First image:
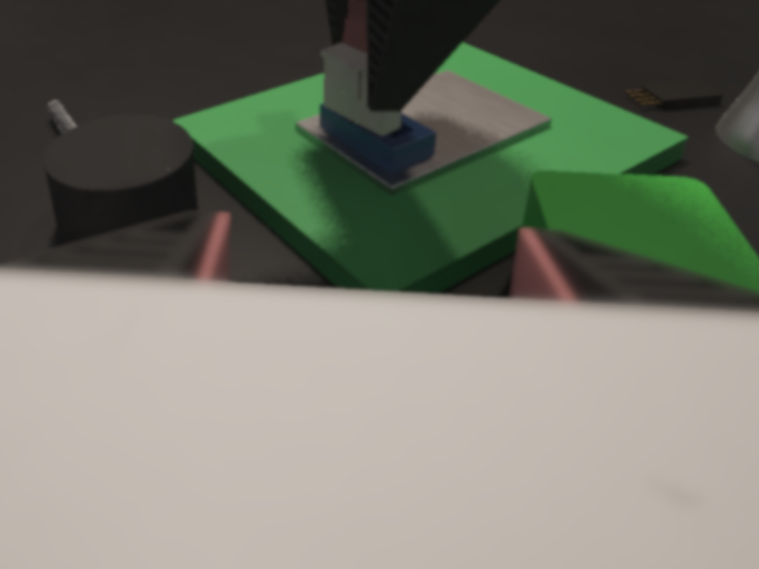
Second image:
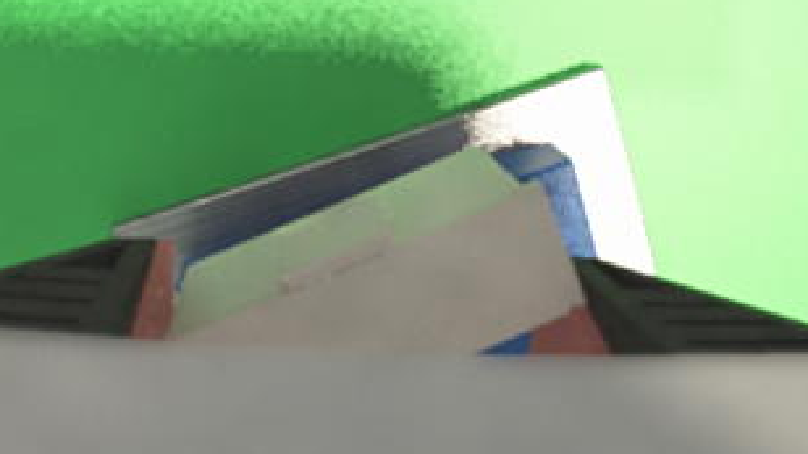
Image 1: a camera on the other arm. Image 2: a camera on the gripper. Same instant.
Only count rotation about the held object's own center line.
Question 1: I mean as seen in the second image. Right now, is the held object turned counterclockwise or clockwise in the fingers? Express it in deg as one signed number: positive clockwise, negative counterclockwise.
-26
